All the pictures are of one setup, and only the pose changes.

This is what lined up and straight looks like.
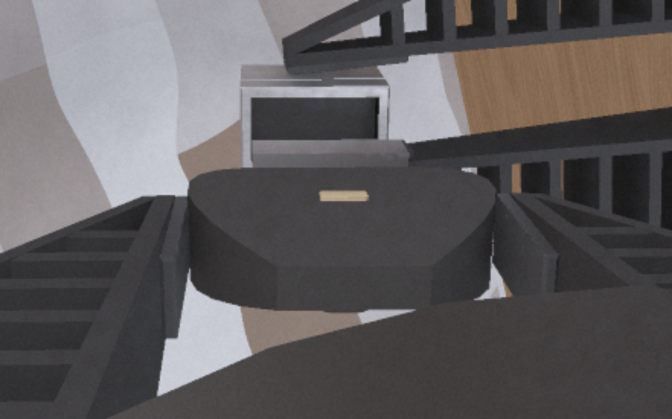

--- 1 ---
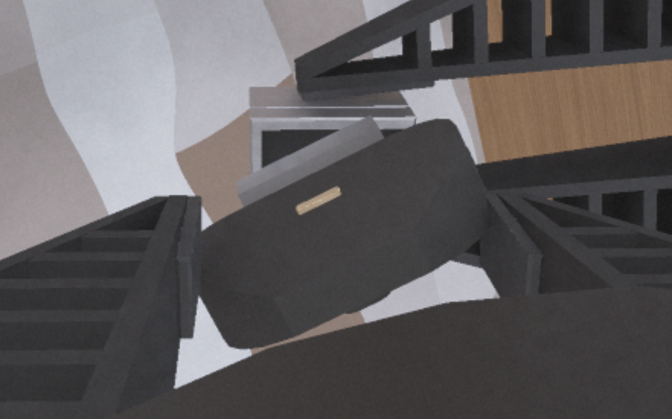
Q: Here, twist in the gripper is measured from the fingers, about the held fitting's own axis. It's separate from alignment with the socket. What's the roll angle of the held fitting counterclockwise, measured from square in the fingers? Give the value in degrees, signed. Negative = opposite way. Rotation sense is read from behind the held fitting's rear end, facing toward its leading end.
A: 26
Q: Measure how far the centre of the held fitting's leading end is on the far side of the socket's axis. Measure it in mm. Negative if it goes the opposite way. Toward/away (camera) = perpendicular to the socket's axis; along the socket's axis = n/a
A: -1.5
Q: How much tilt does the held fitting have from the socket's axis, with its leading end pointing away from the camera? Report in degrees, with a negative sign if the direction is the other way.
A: 3
